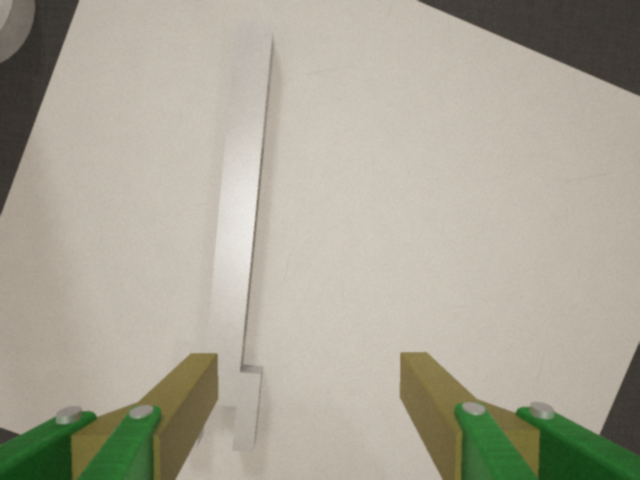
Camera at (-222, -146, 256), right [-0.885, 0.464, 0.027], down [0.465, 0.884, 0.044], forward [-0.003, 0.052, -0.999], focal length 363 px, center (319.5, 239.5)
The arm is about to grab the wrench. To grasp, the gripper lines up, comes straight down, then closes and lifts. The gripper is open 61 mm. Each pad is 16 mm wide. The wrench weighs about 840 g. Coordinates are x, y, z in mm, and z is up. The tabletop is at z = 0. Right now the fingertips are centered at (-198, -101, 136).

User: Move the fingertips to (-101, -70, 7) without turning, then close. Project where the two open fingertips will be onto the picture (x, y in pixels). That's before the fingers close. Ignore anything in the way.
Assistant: (162, 401) and (250, 401)

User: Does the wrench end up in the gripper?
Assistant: No

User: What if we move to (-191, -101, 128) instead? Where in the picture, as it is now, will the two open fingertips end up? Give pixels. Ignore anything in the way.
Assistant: (206, 376) and (376, 374)

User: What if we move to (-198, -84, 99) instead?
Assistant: (258, 375) and (396, 374)

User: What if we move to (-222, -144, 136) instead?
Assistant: (221, 229) and (406, 229)

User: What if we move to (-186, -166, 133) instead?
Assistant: (95, 220) and (279, 221)

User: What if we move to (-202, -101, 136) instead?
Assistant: (230, 370) and (411, 369)

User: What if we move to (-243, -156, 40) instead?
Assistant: (283, 192) and (385, 193)

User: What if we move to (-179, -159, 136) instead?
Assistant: (79, 249) and (268, 250)
